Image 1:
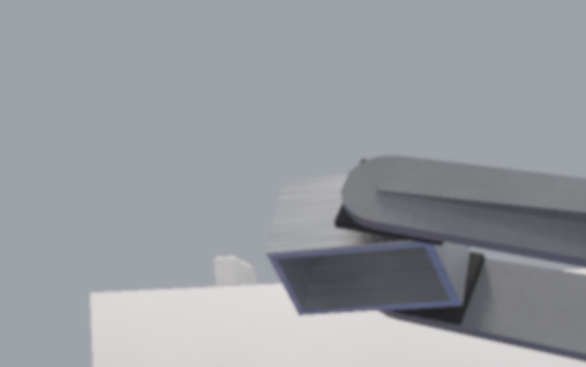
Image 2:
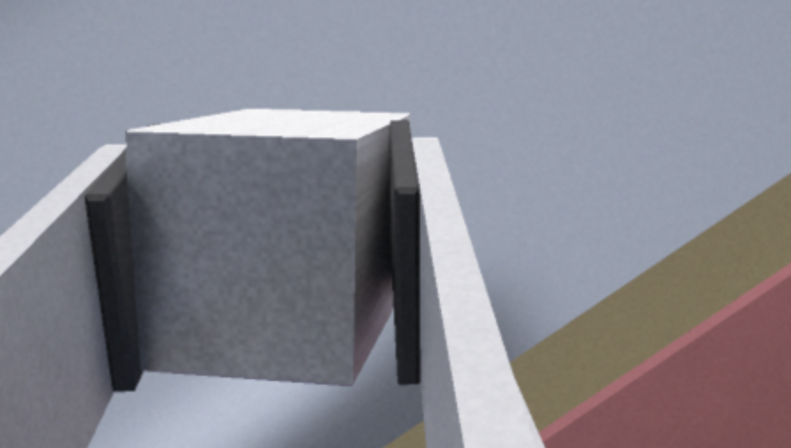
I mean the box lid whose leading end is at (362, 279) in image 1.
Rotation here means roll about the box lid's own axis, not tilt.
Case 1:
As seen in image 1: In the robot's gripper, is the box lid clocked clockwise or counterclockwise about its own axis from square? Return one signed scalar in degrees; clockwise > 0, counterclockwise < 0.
-9

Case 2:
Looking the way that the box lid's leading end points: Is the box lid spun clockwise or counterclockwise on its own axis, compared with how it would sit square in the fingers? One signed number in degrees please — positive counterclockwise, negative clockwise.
-9

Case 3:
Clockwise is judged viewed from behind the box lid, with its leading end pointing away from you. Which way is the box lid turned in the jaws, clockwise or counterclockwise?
Clockwise
